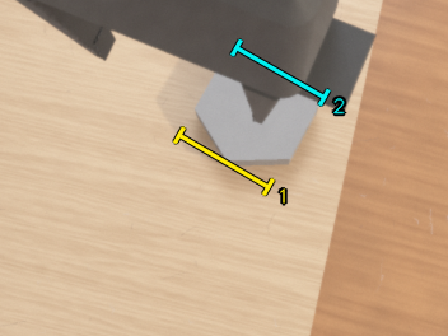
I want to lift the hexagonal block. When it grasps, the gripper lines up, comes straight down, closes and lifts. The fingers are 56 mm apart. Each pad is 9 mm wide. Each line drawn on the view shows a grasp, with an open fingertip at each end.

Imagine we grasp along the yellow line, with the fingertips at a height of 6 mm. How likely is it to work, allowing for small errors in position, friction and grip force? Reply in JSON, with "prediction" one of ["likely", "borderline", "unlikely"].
{"prediction": "unlikely"}
